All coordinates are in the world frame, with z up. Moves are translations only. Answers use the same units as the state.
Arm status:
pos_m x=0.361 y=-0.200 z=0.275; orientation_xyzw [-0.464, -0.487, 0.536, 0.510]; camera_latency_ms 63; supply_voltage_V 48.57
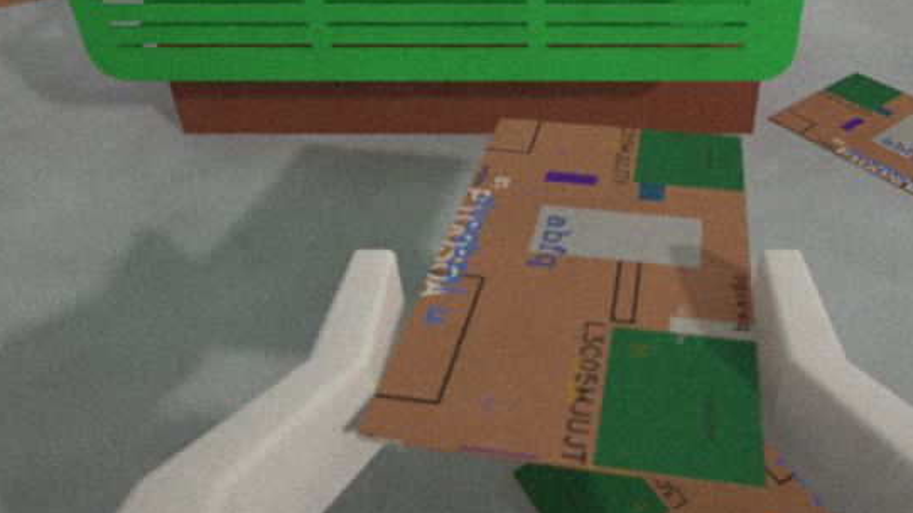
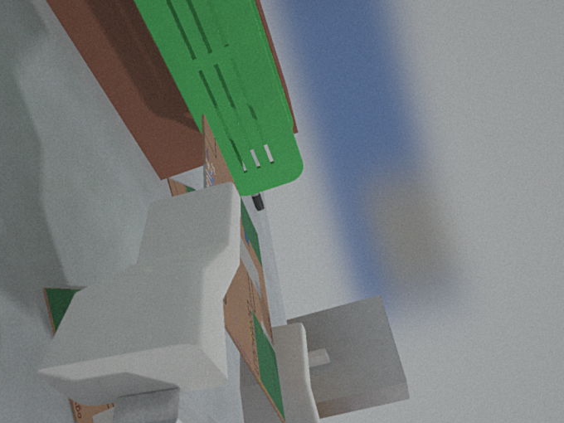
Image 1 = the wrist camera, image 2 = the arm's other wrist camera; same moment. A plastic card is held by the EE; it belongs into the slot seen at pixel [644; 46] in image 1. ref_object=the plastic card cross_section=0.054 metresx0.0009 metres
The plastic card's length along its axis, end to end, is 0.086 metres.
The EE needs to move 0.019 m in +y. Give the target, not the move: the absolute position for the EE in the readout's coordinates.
x=0.361 y=-0.181 z=0.275

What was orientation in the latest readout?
[-0.464, -0.487, 0.536, 0.510]
